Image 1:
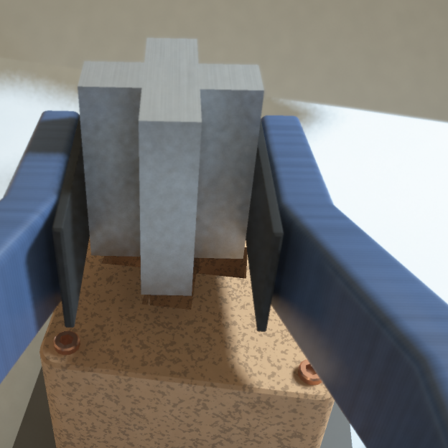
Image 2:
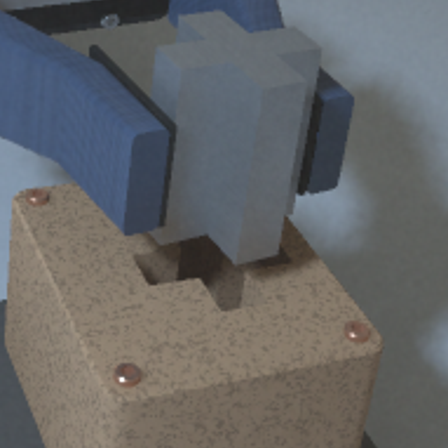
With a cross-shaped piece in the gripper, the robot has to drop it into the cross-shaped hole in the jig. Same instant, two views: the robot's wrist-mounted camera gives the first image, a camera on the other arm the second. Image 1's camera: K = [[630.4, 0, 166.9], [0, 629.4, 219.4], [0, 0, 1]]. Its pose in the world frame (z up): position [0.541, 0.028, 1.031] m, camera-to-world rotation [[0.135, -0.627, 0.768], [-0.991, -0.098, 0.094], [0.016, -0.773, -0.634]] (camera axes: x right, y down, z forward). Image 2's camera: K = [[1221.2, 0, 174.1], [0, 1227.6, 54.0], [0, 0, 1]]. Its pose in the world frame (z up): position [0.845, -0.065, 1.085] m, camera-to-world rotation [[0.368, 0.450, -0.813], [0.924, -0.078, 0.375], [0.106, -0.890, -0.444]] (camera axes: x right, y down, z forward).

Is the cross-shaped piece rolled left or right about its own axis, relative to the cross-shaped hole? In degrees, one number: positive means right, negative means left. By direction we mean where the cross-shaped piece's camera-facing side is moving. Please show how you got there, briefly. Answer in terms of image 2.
Across its bottom, its midline runs from (148, 231) to (280, 201)
Matched to the cross-shaped hole, that would run from (144, 226) to (284, 206)
So it's rolled about 7° right
Final answer: 7

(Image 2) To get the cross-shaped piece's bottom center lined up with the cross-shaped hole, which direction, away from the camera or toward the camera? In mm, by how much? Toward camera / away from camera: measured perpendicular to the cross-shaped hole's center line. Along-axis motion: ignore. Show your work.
Image 2: bottom at (216, 216), cross-shaped hole at (213, 259)
Image 1: bottom at (167, 241), cross-shaped hole at (176, 255)
Let g be the gap along the axis, d the offset away from image 2's camera, and s the offset to the right in image 2
s ≈ -0.7 mm
In image 2 it looks 9.2 mm out along the axis: 0.81 g + 0.58 d = 9.2
In image 1 it looks 3.0 mm out along the axis: 0.74 g - 0.56 d + 0.38 s = 3.0
Solving: g = 8.0 mm, d = 4.7 mm
Final answer: toward, 4.7 mm

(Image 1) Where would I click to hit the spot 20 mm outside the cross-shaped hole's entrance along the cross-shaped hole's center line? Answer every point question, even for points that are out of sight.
(178, 188)

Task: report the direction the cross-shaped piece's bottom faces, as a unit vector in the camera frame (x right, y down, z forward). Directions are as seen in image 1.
[-0.02, 0.77, 0.63]

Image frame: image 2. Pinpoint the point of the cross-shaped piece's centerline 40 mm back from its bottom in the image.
(239, 52)

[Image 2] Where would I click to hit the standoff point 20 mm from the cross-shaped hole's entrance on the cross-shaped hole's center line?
(224, 181)

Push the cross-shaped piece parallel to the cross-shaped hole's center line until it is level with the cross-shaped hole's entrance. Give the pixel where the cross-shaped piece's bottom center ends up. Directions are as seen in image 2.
(211, 246)

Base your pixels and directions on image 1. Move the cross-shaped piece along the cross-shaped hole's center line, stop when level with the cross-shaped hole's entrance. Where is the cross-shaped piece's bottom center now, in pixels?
(166, 267)

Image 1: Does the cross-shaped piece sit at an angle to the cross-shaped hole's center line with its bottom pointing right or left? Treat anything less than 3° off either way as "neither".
neither
